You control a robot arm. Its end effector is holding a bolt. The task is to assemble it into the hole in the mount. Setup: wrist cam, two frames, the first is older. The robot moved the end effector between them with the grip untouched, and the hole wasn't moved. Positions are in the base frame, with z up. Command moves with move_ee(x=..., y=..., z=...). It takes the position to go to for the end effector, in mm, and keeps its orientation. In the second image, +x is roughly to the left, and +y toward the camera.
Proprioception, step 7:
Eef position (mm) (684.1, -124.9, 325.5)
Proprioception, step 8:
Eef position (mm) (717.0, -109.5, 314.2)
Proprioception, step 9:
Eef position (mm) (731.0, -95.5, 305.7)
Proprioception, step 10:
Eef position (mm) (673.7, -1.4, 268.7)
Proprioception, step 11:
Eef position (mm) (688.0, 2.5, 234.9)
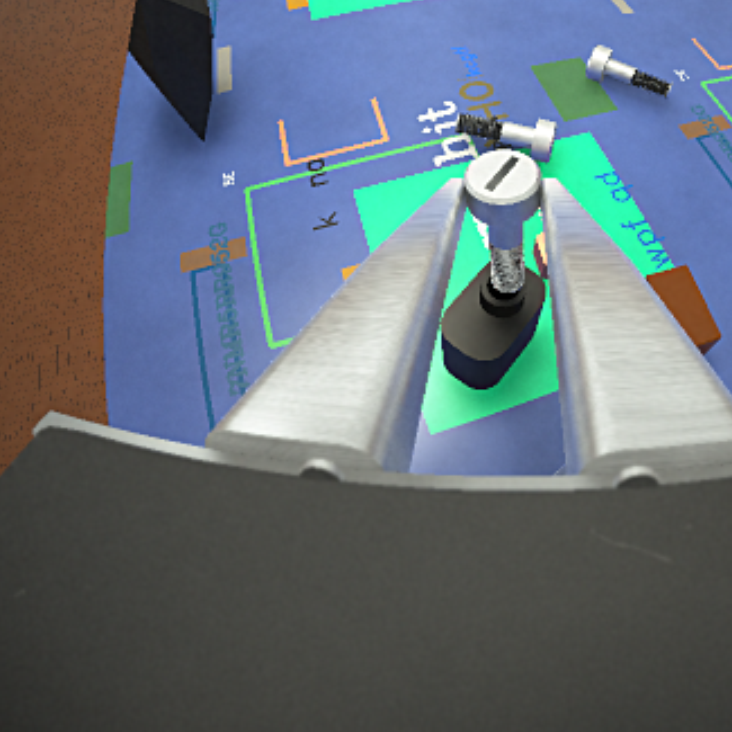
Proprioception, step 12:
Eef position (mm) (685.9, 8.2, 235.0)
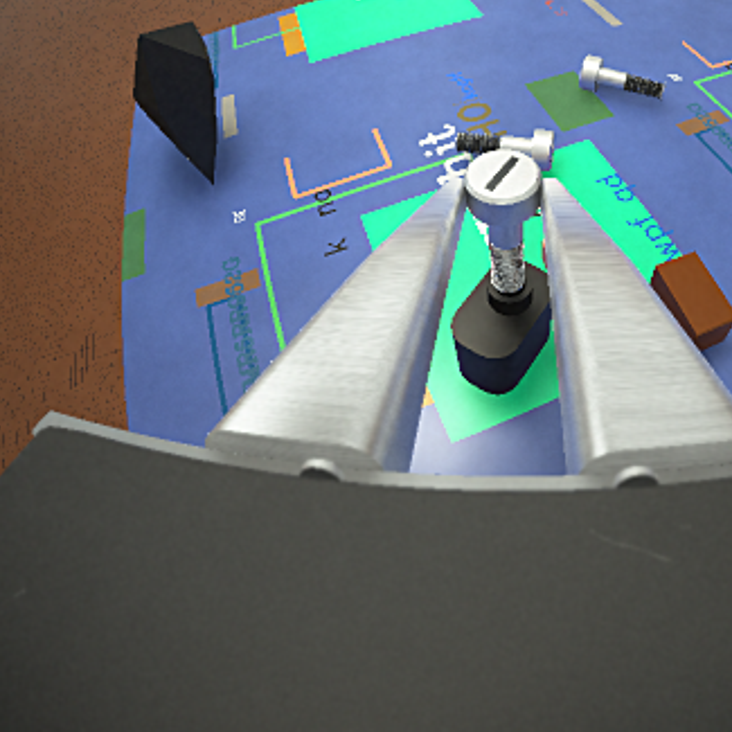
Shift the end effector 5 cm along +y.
move_ee(x=685.9, y=58.2, z=235.0)
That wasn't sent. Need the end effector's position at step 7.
(684.1, -124.9, 325.5)
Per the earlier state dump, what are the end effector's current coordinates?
(685.9, 8.2, 235.0)
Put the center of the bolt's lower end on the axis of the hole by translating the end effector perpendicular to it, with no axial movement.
move_ee(x=685.0, y=3.0, z=235.0)
